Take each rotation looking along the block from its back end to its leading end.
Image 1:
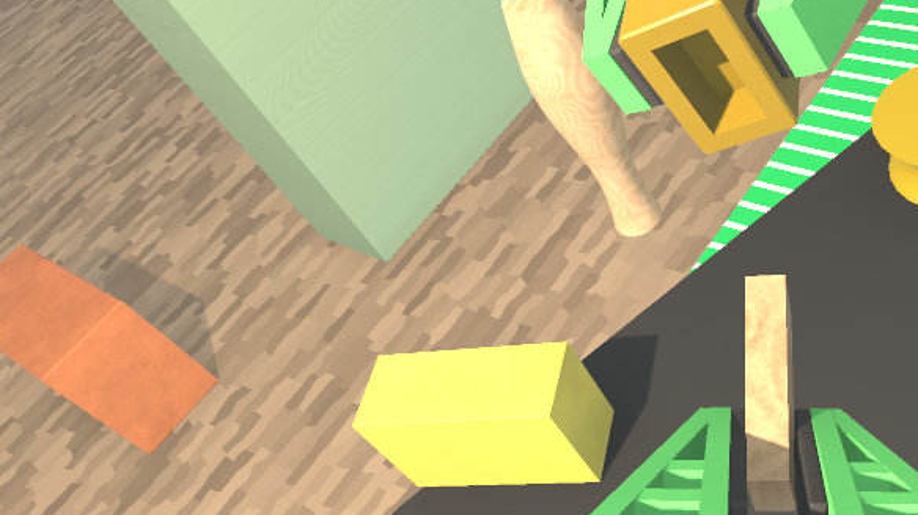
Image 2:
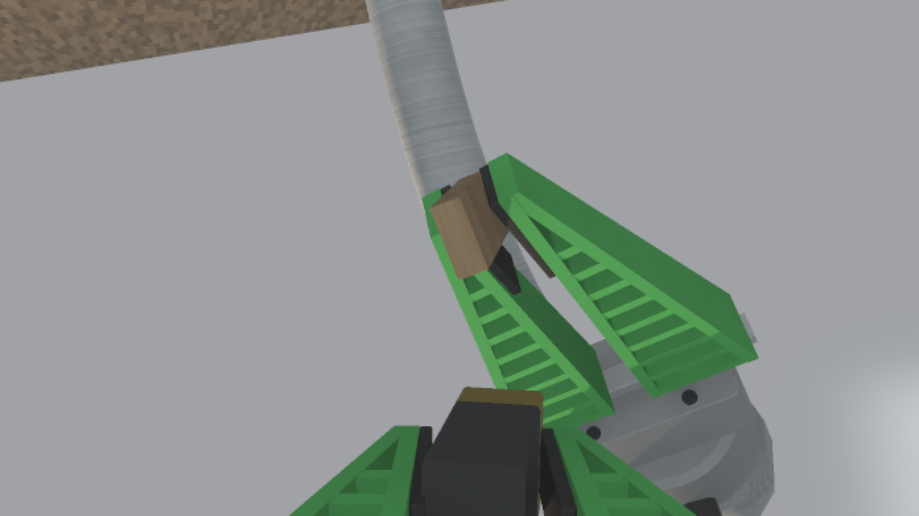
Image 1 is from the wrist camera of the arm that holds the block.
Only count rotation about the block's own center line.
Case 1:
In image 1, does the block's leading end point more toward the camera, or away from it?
away
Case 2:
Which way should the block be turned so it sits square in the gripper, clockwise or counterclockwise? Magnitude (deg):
clockwise, 7°
